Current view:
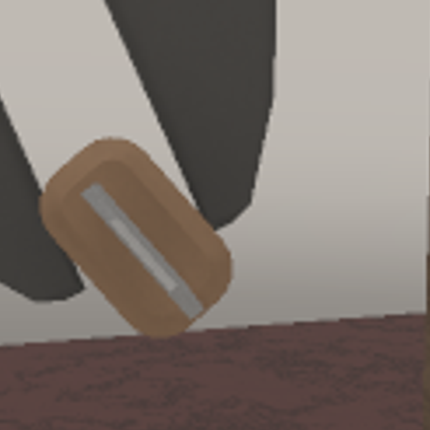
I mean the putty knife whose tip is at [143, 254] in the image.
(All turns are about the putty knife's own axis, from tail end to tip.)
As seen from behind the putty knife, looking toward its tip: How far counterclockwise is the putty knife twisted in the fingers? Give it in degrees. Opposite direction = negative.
-17

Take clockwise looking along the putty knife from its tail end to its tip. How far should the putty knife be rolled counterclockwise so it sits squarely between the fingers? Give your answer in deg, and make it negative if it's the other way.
17

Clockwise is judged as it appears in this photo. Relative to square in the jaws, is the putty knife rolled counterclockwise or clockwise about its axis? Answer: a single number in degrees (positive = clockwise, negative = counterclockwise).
-17

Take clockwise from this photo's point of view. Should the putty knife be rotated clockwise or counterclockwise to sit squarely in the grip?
clockwise
